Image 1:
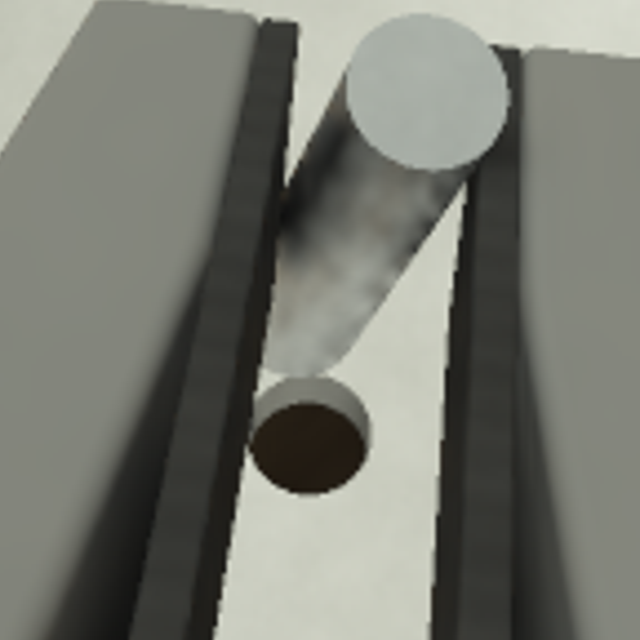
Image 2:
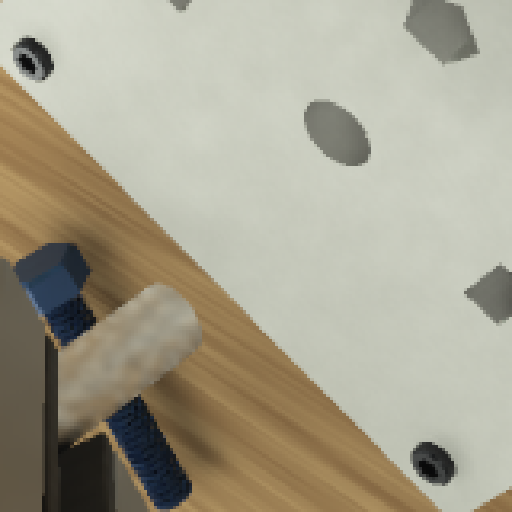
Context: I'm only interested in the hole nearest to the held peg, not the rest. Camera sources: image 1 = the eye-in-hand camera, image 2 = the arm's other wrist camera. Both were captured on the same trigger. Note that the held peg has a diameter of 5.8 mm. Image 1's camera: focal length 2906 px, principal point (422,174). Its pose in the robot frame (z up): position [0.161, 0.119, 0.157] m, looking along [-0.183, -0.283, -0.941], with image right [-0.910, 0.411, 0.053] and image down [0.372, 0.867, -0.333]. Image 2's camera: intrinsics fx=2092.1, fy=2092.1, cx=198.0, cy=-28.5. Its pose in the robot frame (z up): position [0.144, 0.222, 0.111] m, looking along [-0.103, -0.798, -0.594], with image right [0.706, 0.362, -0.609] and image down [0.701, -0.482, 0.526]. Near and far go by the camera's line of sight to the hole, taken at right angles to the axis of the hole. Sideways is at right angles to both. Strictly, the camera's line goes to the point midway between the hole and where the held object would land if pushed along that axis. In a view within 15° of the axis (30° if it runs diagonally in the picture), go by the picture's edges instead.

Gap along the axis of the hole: 0.0224 m
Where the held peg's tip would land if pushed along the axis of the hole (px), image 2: (345,143)
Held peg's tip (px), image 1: (295,313)
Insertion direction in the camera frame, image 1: [-0.05, 0.33, 0.94]
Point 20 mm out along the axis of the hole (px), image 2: (183,287)
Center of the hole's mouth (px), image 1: (309,434)
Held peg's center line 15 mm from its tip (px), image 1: (356,210)
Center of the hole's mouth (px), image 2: (337,133)
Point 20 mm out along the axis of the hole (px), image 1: (316,323)
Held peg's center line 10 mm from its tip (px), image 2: (76,389)

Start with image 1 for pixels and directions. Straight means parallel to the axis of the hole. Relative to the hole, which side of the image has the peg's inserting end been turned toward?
Left
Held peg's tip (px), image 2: (172,318)
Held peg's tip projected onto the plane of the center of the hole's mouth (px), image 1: (290,438)
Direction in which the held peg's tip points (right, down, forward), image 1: [-0.20, 0.31, 0.93]
